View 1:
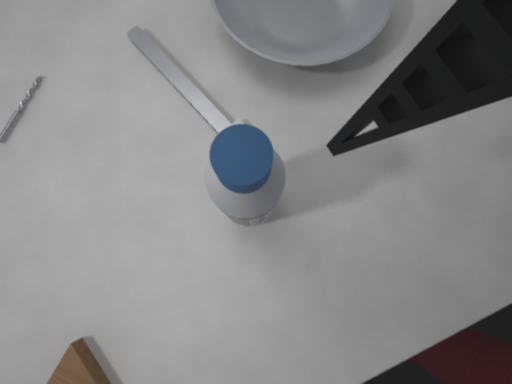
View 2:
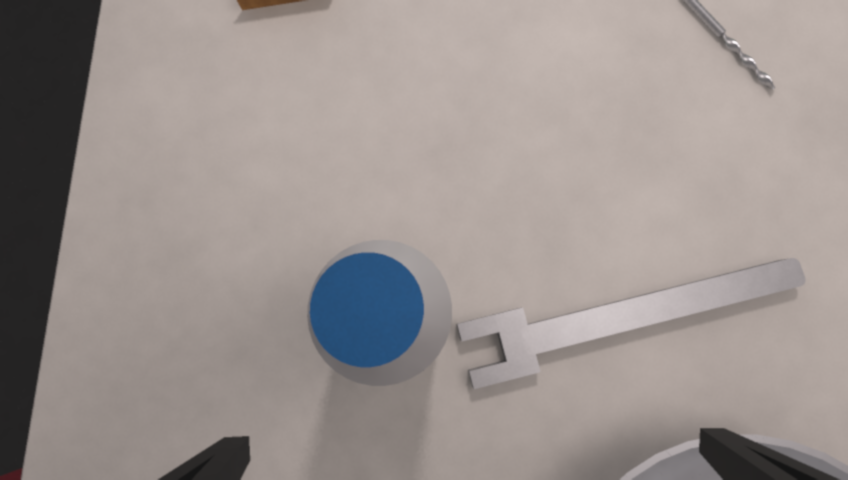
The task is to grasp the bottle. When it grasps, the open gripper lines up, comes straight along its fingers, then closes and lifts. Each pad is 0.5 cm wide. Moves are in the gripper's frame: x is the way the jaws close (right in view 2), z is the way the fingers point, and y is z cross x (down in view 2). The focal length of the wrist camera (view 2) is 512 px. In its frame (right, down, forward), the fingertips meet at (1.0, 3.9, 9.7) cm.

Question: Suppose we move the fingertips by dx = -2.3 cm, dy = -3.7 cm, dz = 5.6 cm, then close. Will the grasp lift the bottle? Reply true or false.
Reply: false

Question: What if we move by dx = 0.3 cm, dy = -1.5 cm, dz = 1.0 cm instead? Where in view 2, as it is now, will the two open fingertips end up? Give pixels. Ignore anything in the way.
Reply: (278, 352) and (694, 345)

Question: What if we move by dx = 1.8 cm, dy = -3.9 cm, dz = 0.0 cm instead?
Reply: (337, 239) and (806, 232)

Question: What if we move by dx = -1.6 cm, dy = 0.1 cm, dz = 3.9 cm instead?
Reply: (238, 377) and (558, 372)
